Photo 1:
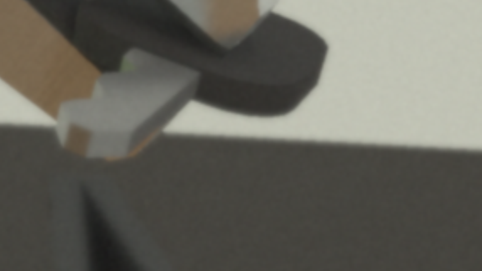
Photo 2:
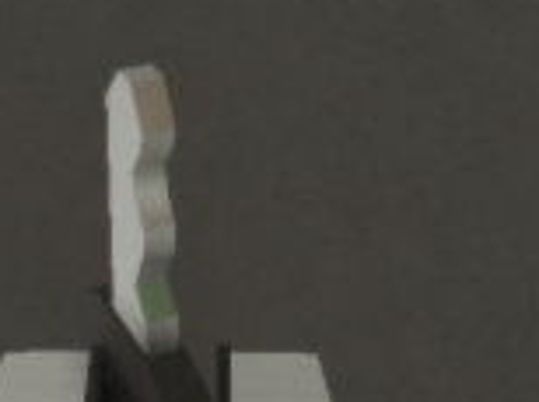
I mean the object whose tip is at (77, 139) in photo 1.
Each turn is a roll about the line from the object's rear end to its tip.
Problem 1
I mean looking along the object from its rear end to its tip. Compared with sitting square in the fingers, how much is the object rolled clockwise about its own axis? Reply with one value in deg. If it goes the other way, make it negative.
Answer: 24.3
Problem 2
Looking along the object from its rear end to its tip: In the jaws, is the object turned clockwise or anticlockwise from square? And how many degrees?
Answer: 24.3° clockwise
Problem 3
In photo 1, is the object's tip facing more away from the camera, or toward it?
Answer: toward
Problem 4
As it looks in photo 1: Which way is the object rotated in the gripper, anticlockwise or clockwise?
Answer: anticlockwise
